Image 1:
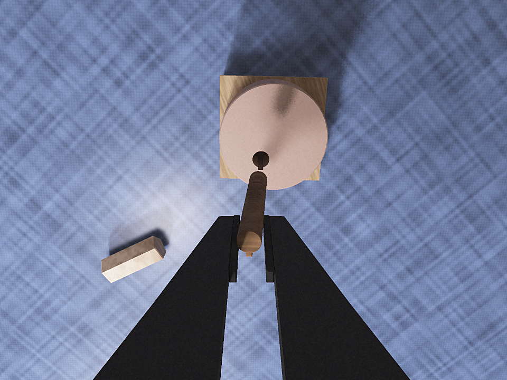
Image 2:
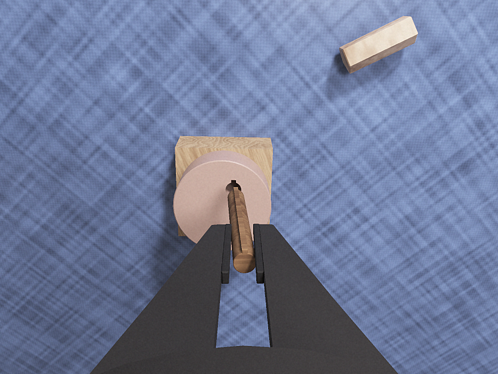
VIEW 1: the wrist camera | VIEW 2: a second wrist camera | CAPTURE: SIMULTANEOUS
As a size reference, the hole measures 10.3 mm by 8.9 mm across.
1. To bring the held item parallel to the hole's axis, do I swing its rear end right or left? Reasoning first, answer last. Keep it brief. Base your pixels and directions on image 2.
Tip at [235, 197]
50 mm back along its center line: [242, 243]
If it were straight, that would be at [234, 243]
The difference has a component of 8.2 px right
At about 2.56 px/mm, that's 8.2 / 2.56 = 3.2 mm
Its rear end leans asin(3.2 / 50) = 4° that way, so its tip points left
Answer: left
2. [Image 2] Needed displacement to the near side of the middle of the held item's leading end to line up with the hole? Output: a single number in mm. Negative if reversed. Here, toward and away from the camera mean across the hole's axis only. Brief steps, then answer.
Image 2: tip at [235, 197], hole at [233, 189]
Image 1: tip at [258, 179], hole at [260, 159]
Let g be the gap along the axis, d the offset away from image 2's camera, and s the offset to the right in image 2
s ≈ 1.5 mm
In image 2 it looks 3.6 mm out along the axis: 0.34 g + 0.94 d - 0.01 s = 3.6
In image 1 it looks 9.3 mm out along the axis: 0.27 g - 0.95 d - 0.14 s = 9.3
Solving: g = 21.5 mm, d = -3.9 mm
Answer: -3.9
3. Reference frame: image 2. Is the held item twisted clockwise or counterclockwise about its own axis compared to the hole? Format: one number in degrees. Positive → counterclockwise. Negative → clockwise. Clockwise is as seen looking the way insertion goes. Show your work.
Across its tip, its midline runs from [227, 197] to [243, 196]
Matched to the hole, that would run from [227, 197] to [243, 197]
So it's rolled about 1° counterclockwise
Answer: 1
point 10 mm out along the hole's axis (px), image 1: [261, 164]
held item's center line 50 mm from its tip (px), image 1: [251, 222]
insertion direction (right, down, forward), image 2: [-0.01, -0.34, 0.94]
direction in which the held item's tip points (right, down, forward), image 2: [-0.08, -0.34, 0.94]
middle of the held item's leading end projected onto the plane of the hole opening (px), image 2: [236, 183]
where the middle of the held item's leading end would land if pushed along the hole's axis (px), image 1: [257, 166]
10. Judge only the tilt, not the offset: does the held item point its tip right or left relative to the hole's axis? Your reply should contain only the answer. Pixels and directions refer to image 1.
right
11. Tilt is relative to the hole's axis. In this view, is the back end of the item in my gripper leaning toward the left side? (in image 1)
Yes
